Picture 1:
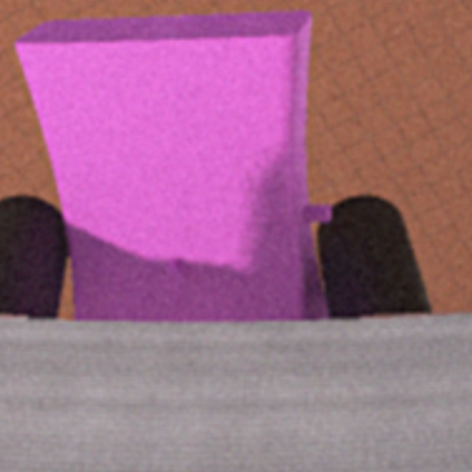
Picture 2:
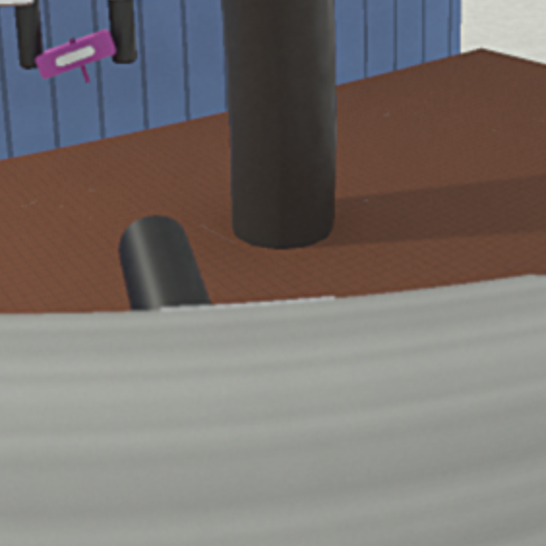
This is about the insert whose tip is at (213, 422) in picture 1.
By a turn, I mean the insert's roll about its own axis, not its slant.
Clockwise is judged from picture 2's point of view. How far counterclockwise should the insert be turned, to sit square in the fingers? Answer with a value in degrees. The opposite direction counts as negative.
-16

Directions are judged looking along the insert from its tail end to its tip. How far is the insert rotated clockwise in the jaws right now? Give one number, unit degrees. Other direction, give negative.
+16

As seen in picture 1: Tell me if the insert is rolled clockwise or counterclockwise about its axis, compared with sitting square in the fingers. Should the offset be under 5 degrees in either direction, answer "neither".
Clockwise
